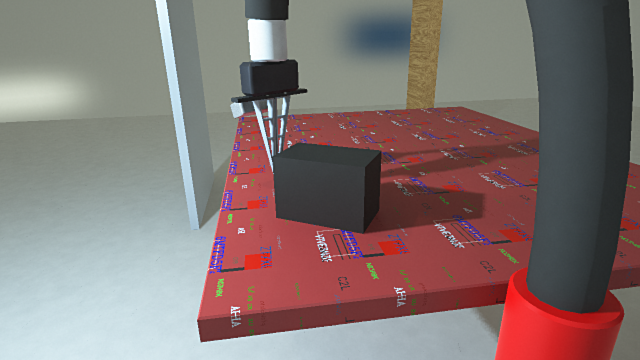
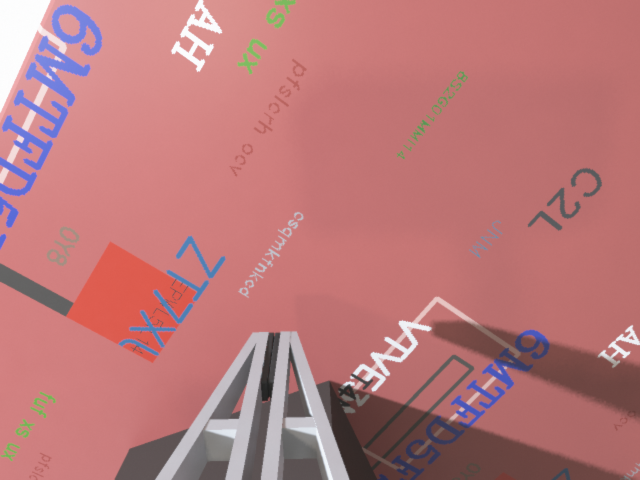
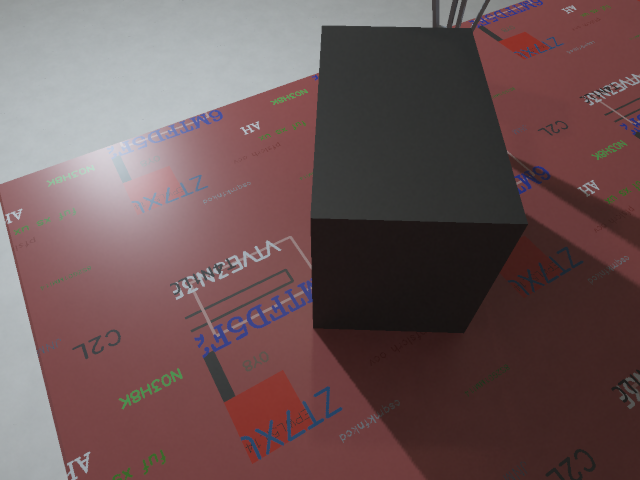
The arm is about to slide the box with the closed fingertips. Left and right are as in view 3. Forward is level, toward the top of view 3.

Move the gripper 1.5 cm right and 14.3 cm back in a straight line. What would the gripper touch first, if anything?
The box
